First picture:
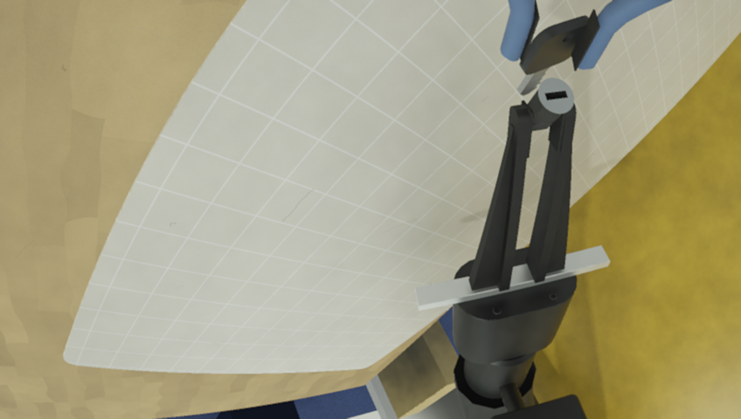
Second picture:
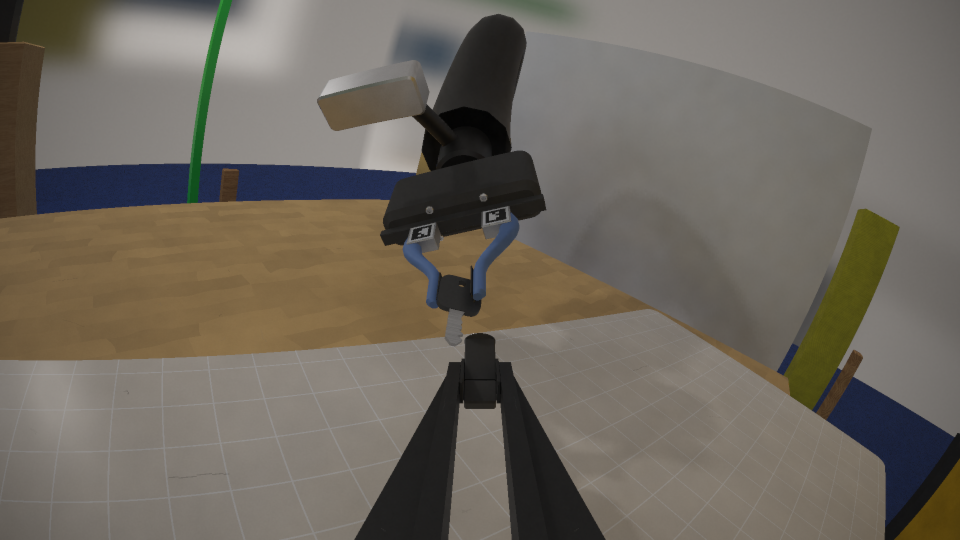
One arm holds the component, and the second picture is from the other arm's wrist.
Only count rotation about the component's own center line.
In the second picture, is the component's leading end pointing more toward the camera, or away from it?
Toward
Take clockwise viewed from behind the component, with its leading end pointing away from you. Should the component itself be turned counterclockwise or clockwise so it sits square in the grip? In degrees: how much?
30 degrees clockwise
